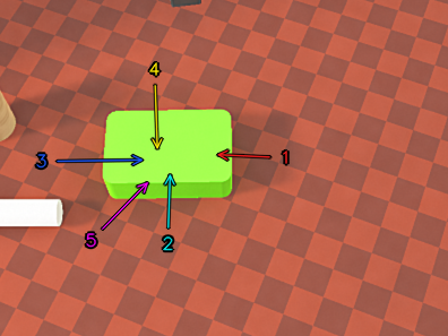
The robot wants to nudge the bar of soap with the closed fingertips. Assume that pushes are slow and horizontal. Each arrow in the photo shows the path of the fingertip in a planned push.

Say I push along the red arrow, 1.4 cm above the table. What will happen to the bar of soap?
It slides along with almost no turn.
